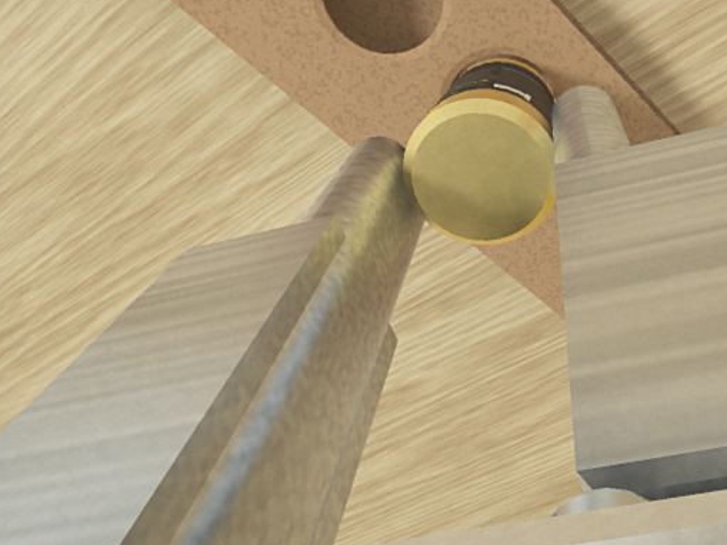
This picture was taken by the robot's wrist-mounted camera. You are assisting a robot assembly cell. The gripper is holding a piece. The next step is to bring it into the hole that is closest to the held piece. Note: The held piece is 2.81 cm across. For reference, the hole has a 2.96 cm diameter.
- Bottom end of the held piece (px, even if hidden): (502, 111)
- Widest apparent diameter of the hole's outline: 112 px
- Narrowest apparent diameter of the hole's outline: 104 px
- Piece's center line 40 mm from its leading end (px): (483, 169)
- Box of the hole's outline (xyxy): [446, 54, 558, 159]
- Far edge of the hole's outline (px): (494, 158)
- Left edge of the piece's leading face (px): (456, 103)
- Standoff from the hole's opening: 3.1 mm

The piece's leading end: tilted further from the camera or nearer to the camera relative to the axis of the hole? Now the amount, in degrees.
Further, 6 deg

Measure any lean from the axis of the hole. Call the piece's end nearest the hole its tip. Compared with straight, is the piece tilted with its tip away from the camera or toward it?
It's tilted with its tip away from the camera.

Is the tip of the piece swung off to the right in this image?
Yes.

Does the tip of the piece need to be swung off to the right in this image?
No.
